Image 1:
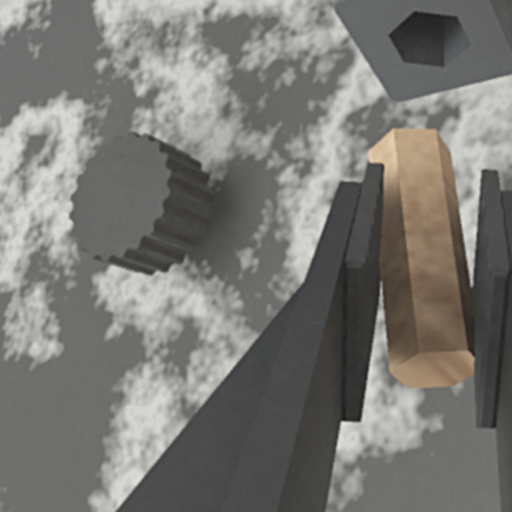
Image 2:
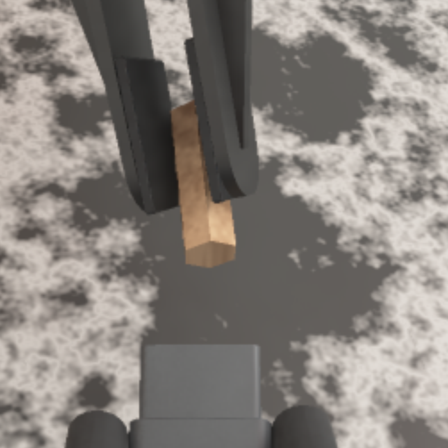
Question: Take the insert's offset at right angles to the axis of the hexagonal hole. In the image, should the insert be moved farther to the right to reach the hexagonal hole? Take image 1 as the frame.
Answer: Yes

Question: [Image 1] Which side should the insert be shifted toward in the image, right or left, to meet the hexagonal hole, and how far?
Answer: Right, 2.5 mm

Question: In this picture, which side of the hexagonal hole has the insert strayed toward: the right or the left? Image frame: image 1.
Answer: It has strayed toward the left.

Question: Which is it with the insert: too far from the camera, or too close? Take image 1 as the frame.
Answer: Too close to the camera, 1.3 mm.

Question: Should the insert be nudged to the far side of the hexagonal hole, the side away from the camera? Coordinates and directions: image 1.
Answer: Yes

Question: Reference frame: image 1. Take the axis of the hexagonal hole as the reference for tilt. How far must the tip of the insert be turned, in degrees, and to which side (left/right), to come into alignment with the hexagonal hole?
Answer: 6 degrees, right

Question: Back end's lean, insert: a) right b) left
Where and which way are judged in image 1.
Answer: a

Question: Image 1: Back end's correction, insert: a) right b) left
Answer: b
